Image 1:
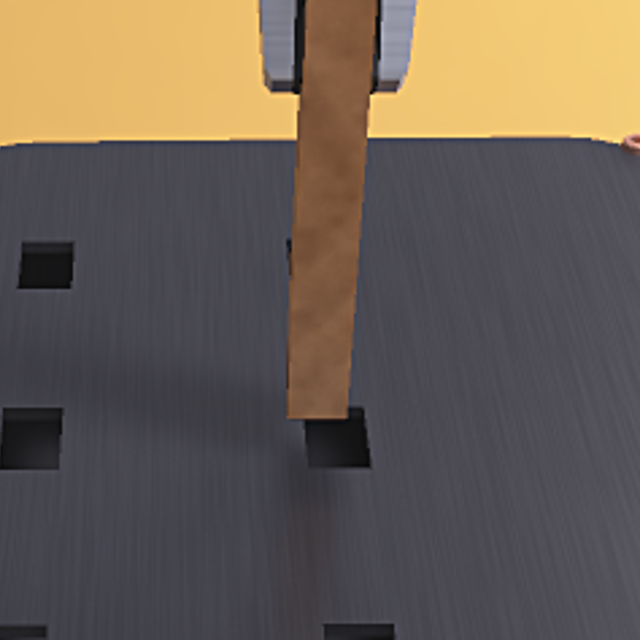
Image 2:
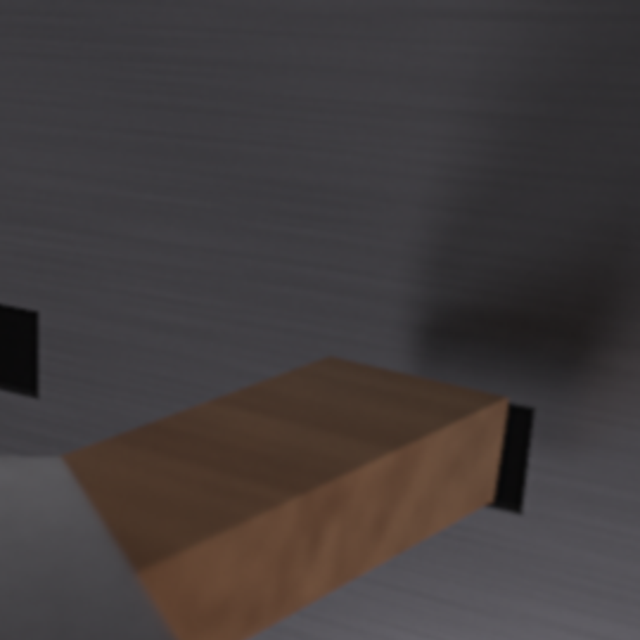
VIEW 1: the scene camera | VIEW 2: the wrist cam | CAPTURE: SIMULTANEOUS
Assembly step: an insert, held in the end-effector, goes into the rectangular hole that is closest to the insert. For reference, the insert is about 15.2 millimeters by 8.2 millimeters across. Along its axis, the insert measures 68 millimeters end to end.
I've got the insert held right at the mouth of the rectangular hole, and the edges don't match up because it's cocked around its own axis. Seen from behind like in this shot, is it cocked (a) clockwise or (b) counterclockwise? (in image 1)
a

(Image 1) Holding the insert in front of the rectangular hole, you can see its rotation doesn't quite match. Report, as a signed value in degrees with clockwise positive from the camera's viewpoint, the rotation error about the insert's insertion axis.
+2 degrees

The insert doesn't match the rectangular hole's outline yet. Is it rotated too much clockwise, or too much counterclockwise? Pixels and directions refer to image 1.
It's rotated too much clockwise.

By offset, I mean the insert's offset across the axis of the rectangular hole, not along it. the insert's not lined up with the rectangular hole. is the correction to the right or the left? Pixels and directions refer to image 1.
to the right

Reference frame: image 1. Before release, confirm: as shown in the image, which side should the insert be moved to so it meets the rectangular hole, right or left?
Right

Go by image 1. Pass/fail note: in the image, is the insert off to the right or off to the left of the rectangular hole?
Off to the left

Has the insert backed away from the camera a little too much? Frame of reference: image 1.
Yes
